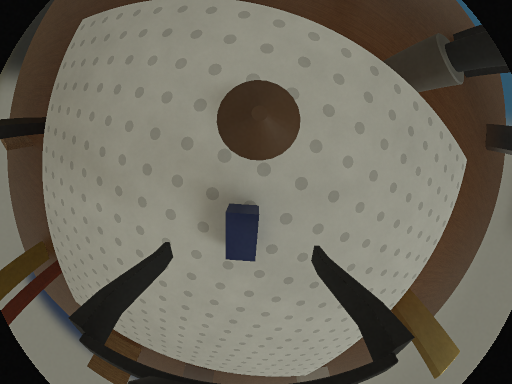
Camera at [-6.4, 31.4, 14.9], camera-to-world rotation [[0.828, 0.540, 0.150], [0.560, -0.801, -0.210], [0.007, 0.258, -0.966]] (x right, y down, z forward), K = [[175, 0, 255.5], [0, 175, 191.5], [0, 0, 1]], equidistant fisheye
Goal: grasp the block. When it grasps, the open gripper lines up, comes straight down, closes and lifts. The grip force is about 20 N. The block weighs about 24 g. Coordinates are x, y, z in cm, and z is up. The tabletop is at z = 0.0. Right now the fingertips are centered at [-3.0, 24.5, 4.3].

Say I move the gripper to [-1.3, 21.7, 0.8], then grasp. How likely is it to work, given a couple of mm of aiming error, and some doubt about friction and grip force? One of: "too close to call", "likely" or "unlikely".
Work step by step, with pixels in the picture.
Open fingertips: [190, 257] and [296, 260]
Their height above the table: 0.8 cm
Way in: clear.
Between the pads: nothing. They close 0.3 cm to the side of it.
Answer: unlikely
